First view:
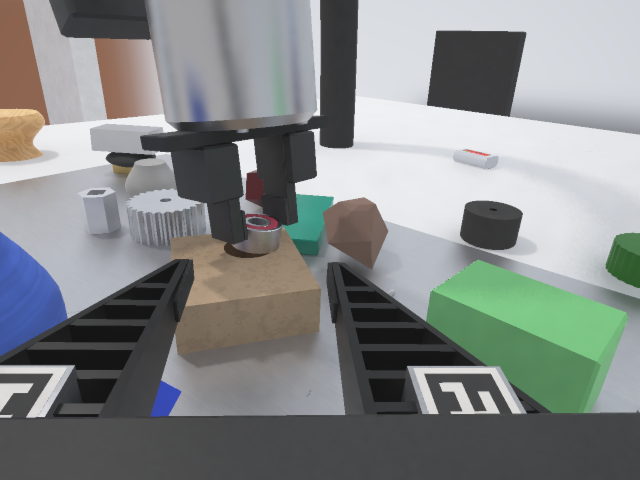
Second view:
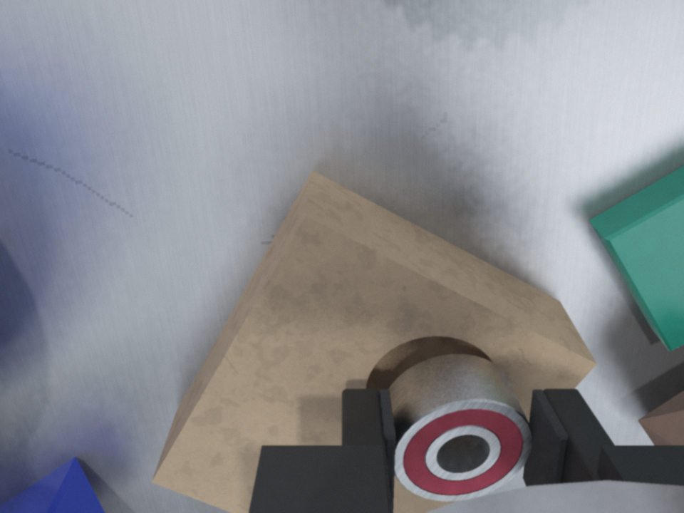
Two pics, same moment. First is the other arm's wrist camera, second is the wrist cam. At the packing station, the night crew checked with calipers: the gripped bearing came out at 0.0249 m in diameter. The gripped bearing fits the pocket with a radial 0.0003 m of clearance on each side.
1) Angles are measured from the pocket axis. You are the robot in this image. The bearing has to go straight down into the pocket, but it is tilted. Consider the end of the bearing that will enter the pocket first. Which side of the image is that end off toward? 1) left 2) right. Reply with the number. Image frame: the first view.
1
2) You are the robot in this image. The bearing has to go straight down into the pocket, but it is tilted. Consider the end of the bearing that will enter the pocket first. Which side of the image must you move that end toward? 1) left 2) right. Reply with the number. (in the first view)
2
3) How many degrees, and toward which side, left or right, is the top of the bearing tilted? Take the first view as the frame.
7 degrees, right
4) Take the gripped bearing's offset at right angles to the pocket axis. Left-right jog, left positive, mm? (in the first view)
3.0 mm
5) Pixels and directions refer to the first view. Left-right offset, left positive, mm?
-3.0 mm
